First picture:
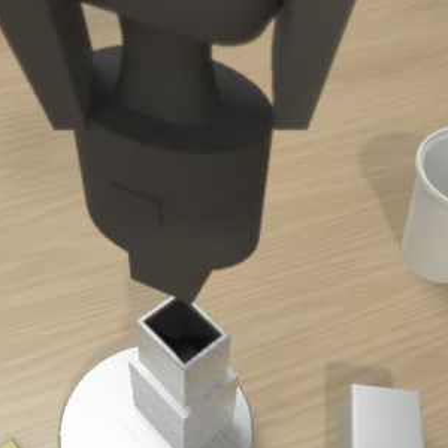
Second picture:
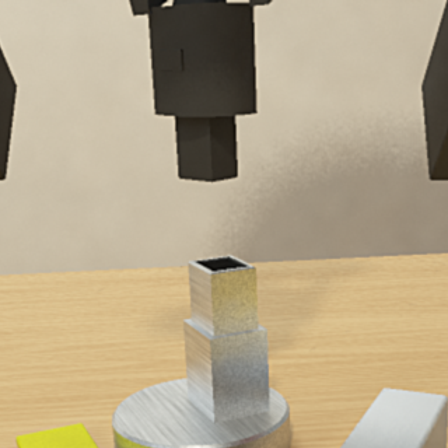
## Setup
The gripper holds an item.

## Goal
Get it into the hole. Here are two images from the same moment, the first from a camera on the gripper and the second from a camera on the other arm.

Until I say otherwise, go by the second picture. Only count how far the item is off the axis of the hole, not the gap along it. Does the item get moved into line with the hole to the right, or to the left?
right

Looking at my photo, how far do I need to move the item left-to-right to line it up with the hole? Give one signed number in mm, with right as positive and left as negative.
+2.6 mm

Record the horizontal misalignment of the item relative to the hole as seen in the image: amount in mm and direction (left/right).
2.6 mm left

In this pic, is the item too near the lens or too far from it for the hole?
Too near
